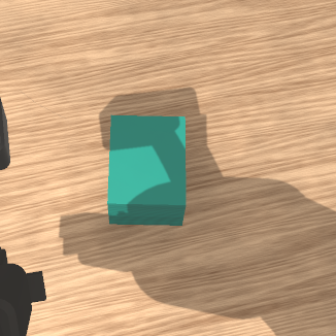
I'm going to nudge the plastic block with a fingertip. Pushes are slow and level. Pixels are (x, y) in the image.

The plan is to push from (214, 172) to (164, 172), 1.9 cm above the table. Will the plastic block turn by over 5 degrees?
No
